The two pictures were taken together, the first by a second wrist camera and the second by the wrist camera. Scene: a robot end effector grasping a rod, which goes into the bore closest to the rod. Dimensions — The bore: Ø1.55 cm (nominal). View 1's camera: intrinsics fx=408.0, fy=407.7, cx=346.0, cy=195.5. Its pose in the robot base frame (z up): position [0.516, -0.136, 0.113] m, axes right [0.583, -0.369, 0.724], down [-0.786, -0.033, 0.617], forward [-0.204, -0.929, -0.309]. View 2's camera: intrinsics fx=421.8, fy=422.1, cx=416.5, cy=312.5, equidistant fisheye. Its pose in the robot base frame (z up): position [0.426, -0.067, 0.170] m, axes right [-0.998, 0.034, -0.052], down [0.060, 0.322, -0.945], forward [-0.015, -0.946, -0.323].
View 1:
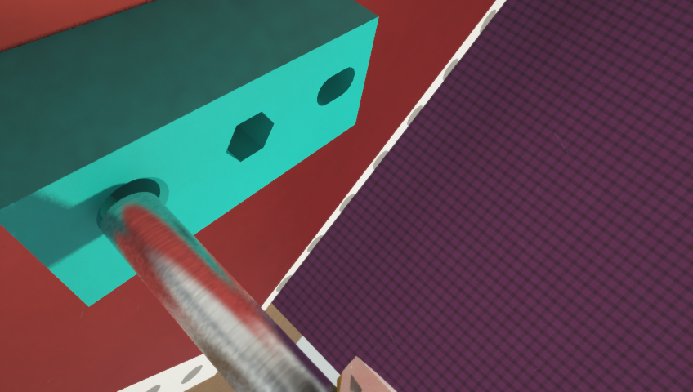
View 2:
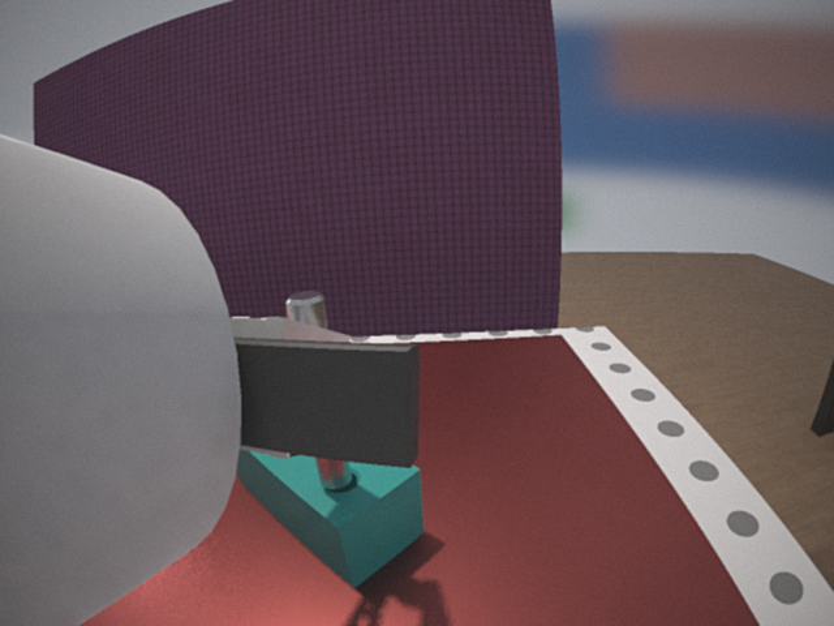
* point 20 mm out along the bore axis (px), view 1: [182, 259]
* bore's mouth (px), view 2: [340, 479]
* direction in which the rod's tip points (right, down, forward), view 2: [0.05, 0.94, 0.32]
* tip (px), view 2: [336, 480]
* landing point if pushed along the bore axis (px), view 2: [337, 486]
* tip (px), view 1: [128, 211]
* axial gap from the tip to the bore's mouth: 3.1 mm
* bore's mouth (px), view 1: [135, 206]
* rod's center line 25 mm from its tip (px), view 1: [191, 283]
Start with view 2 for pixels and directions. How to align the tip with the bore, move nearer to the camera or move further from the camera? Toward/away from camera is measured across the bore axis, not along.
further
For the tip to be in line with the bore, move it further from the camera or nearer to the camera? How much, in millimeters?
further, 4.2 mm
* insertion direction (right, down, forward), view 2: [0.05, 0.94, 0.32]
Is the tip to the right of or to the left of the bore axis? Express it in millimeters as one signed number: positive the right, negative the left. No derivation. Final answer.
-2.1
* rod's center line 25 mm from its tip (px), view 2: [327, 435]
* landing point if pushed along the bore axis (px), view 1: [120, 203]
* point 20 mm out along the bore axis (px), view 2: [333, 444]
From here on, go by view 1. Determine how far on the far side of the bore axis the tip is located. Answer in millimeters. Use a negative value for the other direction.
-4.3
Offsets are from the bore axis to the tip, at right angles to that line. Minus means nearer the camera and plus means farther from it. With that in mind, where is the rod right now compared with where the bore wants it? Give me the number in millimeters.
-4.3 mm
